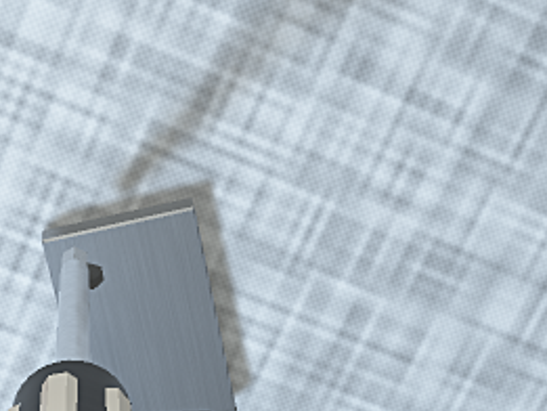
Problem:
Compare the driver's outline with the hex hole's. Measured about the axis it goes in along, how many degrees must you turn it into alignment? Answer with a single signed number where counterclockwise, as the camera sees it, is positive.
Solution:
+10 degrees

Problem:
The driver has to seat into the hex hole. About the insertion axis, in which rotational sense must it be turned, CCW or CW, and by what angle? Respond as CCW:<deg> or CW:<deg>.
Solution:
CCW:10

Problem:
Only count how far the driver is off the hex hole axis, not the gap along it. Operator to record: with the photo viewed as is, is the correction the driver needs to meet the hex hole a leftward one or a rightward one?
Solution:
Rightward

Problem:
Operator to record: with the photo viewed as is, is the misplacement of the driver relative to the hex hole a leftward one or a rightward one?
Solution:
Leftward

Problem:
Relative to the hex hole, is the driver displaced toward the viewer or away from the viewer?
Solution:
Toward the viewer

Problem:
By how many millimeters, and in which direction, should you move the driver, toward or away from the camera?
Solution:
7 mm away from the camera

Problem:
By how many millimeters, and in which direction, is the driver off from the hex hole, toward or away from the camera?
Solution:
7 mm toward the camera
